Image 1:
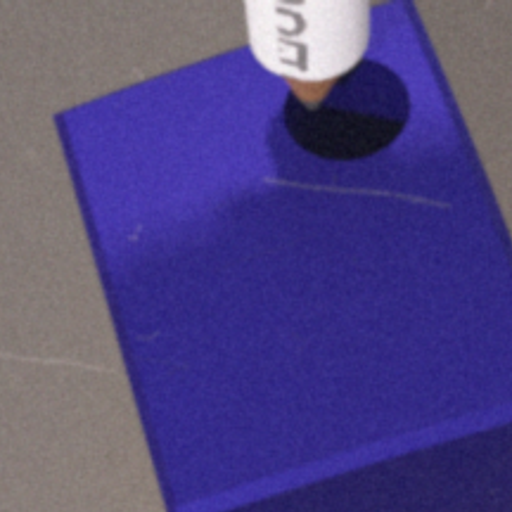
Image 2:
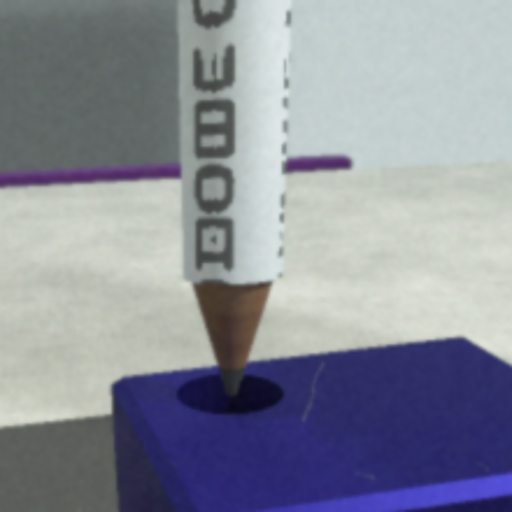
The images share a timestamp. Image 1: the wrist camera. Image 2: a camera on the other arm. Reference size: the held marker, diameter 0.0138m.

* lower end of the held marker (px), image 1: [312, 104]
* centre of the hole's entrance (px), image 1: [346, 107]
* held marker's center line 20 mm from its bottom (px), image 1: [308, 17]
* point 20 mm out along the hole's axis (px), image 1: [324, 23]
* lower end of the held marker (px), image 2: [231, 393]
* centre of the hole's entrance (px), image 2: [229, 392]
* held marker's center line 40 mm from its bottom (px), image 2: [233, 83]
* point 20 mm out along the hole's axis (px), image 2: [232, 258]
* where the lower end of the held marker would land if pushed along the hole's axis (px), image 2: [231, 403]
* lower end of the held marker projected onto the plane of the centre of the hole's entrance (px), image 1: [314, 110]

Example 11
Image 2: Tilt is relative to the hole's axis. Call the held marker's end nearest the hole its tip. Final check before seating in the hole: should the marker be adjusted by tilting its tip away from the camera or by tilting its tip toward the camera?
It should be adjusted by tilting its tip 7.3° away from the camera.

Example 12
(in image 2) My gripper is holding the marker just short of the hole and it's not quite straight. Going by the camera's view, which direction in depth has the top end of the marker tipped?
Away from the camera

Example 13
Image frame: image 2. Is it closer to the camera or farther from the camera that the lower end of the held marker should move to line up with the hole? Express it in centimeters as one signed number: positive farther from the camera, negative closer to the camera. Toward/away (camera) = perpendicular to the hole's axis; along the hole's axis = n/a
+0.4

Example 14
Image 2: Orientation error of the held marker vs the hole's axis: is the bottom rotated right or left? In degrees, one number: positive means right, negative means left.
+0.9
